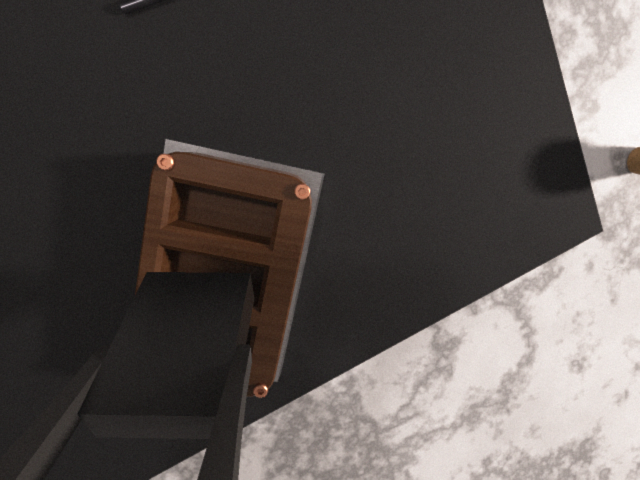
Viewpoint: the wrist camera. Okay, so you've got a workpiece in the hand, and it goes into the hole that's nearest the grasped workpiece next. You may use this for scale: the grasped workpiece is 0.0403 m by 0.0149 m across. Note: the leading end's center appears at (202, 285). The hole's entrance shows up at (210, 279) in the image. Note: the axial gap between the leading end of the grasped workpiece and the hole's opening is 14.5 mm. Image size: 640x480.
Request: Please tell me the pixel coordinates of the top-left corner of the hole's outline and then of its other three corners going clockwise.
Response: (162, 249), (264, 269), (256, 308), (156, 290)
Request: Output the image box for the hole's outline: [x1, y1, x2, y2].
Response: [156, 249, 264, 308]
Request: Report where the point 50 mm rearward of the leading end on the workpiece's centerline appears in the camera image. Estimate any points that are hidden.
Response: (162, 406)
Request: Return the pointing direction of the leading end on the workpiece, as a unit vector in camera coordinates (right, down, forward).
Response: [0.01, -0.65, 0.76]
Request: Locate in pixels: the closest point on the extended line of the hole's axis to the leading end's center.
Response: (202, 290)
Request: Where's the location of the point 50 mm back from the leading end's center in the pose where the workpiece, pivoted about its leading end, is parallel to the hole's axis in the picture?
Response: (158, 343)
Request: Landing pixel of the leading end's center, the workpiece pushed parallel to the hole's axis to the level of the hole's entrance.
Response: (210, 274)
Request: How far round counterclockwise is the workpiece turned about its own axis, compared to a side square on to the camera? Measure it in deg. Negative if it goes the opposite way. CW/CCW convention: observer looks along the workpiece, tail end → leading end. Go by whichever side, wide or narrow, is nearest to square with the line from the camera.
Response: +22
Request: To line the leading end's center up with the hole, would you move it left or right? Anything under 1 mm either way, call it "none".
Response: none
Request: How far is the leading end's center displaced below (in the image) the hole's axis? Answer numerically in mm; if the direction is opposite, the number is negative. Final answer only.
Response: -2.3
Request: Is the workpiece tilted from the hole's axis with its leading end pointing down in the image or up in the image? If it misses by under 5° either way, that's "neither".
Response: Up
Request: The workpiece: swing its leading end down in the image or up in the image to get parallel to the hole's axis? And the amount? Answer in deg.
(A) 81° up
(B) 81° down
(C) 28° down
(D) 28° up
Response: C
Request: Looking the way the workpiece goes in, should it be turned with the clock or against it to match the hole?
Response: With it
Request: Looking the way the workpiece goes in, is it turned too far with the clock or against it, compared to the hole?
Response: Against it
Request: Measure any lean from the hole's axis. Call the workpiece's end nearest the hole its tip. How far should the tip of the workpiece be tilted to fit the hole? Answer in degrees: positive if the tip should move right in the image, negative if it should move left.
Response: -3°
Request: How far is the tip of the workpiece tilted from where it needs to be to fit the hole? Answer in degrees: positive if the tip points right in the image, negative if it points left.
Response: +3°
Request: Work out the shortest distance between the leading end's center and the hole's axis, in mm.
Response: 2.3 mm
